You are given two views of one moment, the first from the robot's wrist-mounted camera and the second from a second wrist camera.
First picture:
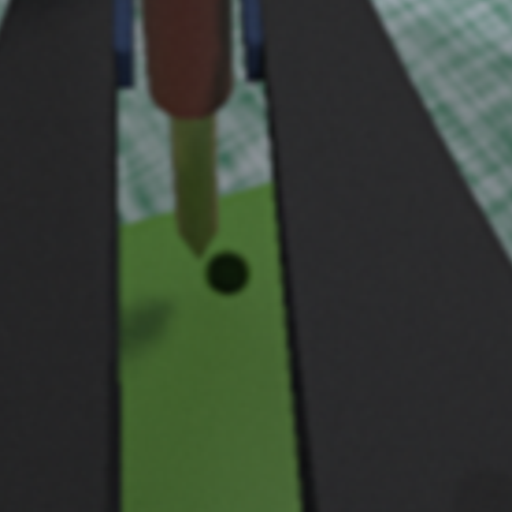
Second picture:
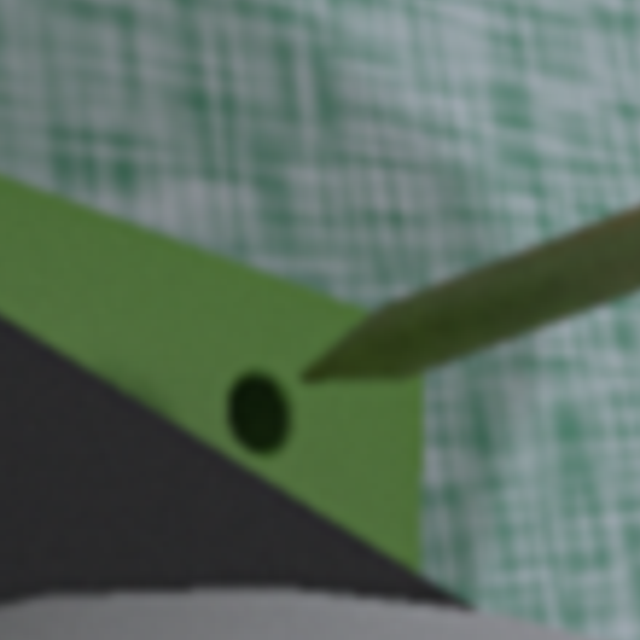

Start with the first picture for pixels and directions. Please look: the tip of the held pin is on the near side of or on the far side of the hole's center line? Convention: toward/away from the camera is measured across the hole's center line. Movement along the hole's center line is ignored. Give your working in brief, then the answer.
The first picture: tip at (198, 256), hole at (227, 272)
The second picture: tip at (303, 377), hole at (261, 412)
Let g be the gap along the axis, d the offset away from the first picture's camera, and s the offset to the right in the first picture
s ≈ -3.4 mm
In the first picture it looks 1.9 mm out along the axis: 0.45 g + 0.89 d + 0.02 s = 1.9
In the second picture it looks 3.1 mm out along the axis: 0.74 g + 0.48 d + 0.48 s = 3.1
Solving: g = 7.4 mm, d = -1.5 mm
Answer: near side
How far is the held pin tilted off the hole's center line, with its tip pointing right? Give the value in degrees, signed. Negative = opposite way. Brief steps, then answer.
Tip at (198, 256)
30 mm back along its center line: (192, 118)
If it were straight, that would be at (192, 118)
The difference has a component of 0.0 px left
At about 9.27 px/mm, that's 0.0 / 9.27 = 0.0 mm
Its back end leans asin(0.0 / 30) = 0° that way
Answer: 0
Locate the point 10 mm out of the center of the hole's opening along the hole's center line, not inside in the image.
(226, 232)
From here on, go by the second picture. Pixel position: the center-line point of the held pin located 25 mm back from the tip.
(606, 261)
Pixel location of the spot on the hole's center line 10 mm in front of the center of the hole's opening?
(372, 370)
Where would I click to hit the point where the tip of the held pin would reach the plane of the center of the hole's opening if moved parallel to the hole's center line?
(218, 409)
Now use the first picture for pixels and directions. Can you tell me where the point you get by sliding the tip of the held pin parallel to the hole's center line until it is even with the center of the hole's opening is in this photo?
(200, 285)
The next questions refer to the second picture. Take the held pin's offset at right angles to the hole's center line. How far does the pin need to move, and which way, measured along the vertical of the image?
1.2 mm toward the bottom
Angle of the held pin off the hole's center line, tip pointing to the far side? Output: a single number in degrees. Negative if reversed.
0
